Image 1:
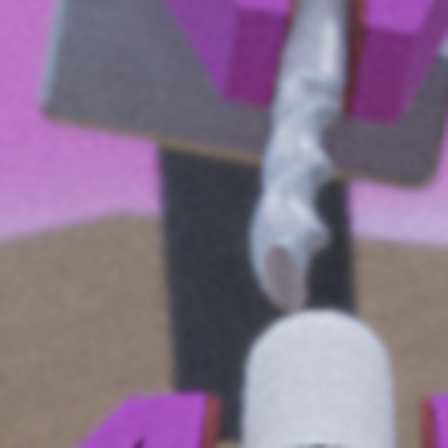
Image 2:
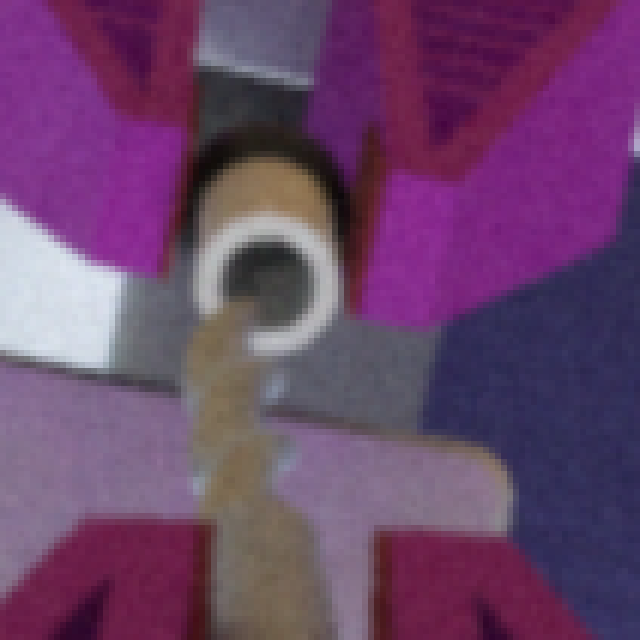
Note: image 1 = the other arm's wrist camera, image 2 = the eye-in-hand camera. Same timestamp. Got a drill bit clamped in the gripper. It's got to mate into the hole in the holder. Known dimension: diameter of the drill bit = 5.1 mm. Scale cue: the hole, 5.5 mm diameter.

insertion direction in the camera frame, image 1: [0.00, 0.41, -0.91]
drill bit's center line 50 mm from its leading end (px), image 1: (315, 50)
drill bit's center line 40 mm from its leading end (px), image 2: (262, 584)
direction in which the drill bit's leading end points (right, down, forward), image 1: [-0.04, 0.41, -0.91]

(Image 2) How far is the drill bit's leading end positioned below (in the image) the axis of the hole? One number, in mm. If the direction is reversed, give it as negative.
0
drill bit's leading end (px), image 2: (228, 341)
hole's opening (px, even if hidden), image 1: (319, 377)
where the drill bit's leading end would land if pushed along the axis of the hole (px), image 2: (228, 287)
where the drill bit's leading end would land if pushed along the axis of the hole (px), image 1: (282, 368)
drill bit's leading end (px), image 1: (285, 280)
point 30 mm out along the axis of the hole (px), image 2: (273, 427)
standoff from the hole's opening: 13 mm
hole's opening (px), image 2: (267, 285)

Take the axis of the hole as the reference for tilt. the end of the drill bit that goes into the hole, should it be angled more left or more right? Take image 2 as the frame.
right

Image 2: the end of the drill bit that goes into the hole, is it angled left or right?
left

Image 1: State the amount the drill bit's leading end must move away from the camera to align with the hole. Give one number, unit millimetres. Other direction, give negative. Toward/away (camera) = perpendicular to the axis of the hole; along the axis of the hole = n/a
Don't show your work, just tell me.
1
